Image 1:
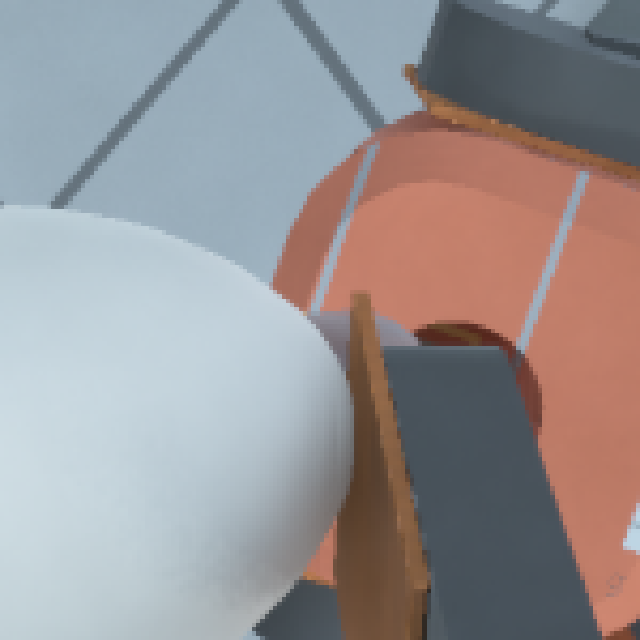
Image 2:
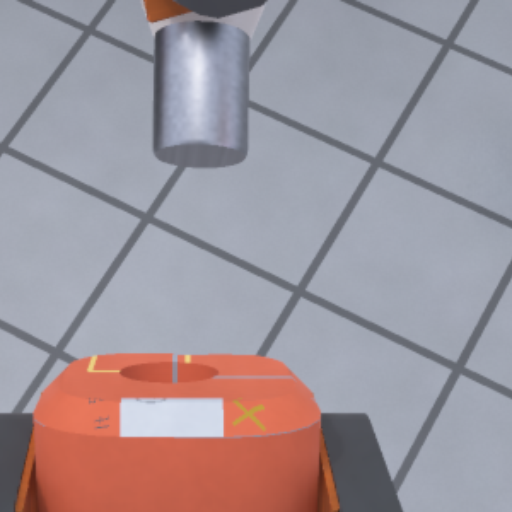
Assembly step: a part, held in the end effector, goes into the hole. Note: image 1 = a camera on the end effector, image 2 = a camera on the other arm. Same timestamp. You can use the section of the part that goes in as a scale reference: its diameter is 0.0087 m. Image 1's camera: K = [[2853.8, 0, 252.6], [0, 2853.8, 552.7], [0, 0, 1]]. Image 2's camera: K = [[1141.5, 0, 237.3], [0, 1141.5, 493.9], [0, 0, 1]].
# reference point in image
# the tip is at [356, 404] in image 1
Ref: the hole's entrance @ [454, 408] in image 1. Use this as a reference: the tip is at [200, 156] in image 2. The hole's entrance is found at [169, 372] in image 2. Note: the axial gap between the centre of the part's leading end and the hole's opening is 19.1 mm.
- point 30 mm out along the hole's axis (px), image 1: [389, 550]
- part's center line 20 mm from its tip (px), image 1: [164, 442]
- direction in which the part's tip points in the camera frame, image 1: [0.41, -0.12, 0.90]
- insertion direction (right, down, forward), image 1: [0.16, -0.25, 0.96]
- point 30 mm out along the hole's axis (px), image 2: [166, 23]
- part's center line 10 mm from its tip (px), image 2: [202, 45]
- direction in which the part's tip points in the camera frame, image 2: [-0.02, 1.00, 0.03]
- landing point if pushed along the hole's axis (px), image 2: [199, 363]
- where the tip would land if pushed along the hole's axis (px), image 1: [401, 331]

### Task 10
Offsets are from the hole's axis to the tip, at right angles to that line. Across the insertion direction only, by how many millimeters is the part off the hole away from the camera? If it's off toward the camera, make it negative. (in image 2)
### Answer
+3.9 mm

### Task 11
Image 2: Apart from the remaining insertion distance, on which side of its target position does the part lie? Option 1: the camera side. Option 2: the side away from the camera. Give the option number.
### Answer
2

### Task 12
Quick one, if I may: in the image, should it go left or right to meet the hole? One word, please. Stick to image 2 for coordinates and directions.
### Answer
left

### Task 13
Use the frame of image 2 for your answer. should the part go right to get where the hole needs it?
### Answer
no

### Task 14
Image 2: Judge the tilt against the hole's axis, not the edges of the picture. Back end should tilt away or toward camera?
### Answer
toward

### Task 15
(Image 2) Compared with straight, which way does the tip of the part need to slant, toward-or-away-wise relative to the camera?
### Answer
Away from the camera
